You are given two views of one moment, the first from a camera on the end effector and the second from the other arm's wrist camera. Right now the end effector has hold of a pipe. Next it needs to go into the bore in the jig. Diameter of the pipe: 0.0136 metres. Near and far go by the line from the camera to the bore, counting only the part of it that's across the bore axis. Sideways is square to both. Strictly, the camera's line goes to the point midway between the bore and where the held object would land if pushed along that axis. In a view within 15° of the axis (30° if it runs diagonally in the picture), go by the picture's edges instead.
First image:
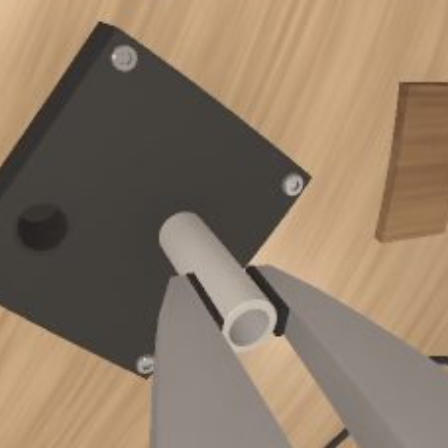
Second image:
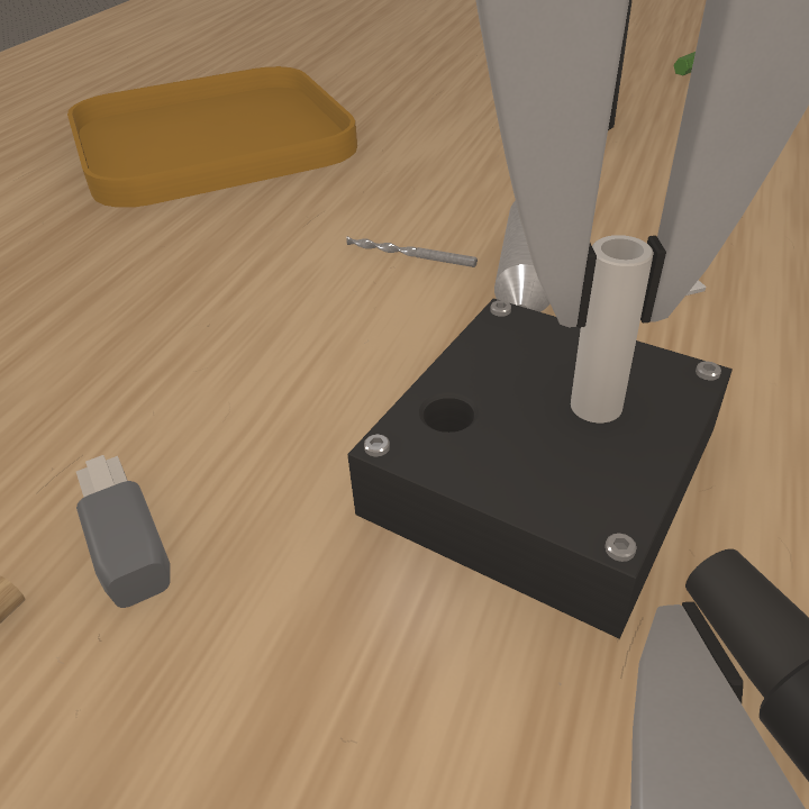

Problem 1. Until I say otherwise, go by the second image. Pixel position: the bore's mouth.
[448, 411]

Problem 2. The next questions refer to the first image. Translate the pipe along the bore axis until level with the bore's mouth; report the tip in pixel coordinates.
[180, 231]

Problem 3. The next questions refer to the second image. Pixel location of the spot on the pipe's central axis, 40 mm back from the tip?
[617, 276]

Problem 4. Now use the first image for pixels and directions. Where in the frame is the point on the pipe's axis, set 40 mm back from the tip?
[236, 310]

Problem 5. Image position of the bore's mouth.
[42, 230]

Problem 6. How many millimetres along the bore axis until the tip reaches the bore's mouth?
1.5 mm

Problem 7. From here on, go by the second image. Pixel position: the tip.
[596, 405]

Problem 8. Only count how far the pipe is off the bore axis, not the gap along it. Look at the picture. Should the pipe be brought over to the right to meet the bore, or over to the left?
left

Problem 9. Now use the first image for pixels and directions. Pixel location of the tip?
[181, 234]

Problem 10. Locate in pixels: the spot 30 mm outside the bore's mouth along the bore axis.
[55, 286]

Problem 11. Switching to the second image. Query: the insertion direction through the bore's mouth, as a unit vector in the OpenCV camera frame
[0.04, 0.76, 0.65]

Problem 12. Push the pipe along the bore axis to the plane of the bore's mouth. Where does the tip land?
[595, 409]
